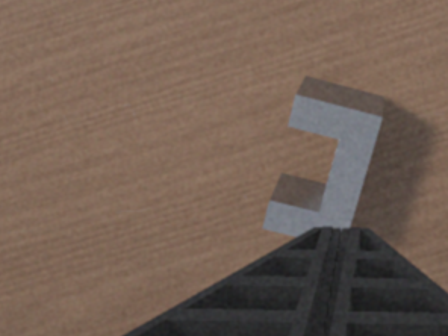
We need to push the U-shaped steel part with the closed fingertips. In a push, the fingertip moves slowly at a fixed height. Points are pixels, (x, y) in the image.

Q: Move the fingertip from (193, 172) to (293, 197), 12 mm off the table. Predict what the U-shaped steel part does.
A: It slides, and turns counterclockwise by about 25° (seen from above).
